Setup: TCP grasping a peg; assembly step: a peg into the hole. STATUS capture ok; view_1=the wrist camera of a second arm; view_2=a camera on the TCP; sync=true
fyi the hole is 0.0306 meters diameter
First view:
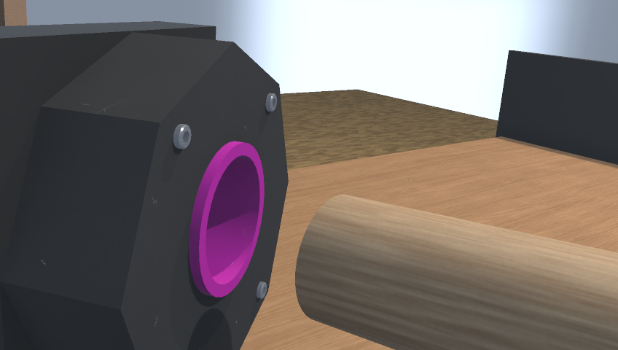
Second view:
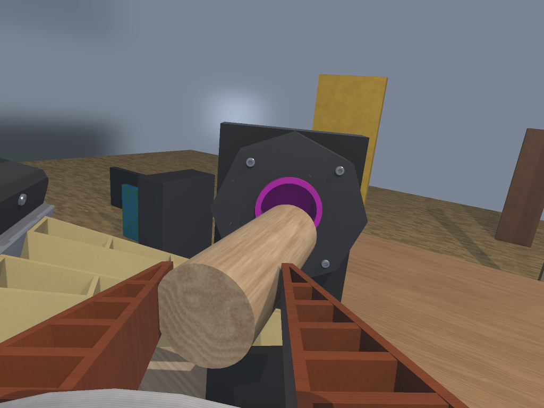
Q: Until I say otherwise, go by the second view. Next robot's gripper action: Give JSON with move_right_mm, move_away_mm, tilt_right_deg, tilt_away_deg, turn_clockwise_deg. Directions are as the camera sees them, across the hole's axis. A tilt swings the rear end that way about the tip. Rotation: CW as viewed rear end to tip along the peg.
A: {"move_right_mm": 2.8, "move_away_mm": -3.4, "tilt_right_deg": 17, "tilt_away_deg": 8, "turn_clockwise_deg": 0}
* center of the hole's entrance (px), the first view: (235, 219)
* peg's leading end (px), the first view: (334, 257)
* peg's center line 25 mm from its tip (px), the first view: (437, 287)
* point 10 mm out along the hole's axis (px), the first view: (275, 226)
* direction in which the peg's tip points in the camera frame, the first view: [-0.81, -0.16, 0.57]
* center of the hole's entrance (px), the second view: (288, 211)
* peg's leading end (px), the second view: (286, 234)
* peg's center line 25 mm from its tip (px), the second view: (270, 249)
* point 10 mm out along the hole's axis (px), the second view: (289, 216)
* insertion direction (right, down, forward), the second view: [0.00, -0.28, 0.96]
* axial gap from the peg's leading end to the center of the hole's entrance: 2.50 cm
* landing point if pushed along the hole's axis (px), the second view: (284, 217)
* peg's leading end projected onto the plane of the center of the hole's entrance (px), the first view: (231, 238)
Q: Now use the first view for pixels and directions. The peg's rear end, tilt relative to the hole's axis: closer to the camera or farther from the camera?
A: closer
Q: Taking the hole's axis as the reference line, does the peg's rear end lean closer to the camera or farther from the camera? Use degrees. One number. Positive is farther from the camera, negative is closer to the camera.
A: -18
